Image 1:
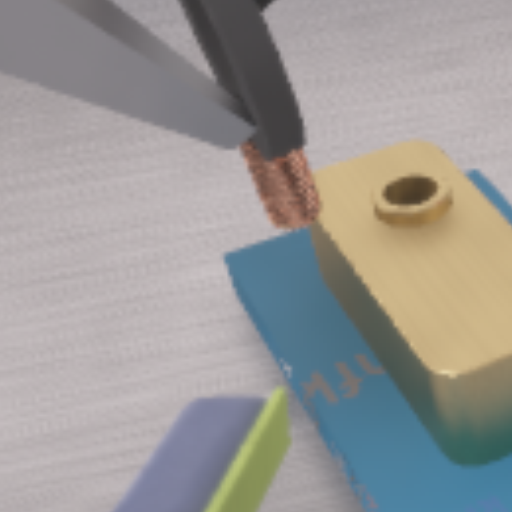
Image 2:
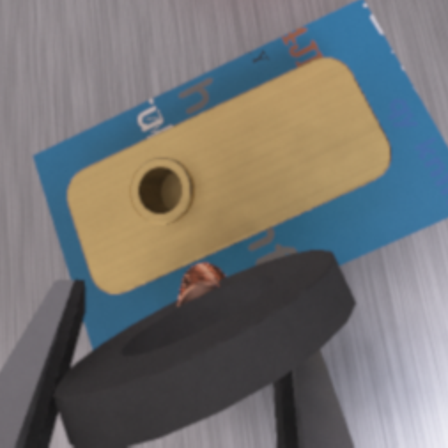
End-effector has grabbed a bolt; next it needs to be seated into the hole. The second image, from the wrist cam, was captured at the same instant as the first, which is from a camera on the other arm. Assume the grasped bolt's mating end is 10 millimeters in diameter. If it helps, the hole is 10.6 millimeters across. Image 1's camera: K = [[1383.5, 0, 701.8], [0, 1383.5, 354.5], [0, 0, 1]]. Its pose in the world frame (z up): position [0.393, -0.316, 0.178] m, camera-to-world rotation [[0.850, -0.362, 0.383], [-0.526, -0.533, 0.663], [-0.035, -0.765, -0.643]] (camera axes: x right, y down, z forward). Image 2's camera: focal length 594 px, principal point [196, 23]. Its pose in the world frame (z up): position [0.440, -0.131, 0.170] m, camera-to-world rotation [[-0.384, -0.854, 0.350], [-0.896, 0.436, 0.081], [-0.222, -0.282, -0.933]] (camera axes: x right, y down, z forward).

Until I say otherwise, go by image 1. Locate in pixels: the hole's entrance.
[410, 190]
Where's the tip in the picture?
[295, 211]
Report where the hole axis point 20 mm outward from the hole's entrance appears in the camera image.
[391, 97]
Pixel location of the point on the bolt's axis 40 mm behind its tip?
[229, 34]
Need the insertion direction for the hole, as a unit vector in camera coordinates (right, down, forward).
[0.04, 0.76, 0.64]
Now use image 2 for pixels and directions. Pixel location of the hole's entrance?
[160, 190]
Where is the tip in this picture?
[204, 287]
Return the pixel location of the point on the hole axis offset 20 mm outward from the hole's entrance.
[131, 188]
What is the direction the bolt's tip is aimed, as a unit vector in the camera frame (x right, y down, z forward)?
[0.01, 0.27, 0.96]
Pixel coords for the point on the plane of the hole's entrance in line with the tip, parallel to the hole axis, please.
[210, 284]
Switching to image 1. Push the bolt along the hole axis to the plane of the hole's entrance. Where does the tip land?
[301, 236]
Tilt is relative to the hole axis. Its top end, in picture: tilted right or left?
left
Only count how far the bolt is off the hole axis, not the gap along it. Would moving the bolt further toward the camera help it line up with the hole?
No
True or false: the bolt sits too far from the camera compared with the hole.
False
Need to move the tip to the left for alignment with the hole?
No
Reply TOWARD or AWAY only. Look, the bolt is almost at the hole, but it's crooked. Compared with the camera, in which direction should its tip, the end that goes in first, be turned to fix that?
TOWARD
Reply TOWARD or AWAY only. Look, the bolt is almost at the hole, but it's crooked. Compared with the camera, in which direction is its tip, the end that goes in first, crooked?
AWAY
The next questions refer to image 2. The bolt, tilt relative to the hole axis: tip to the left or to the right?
Left
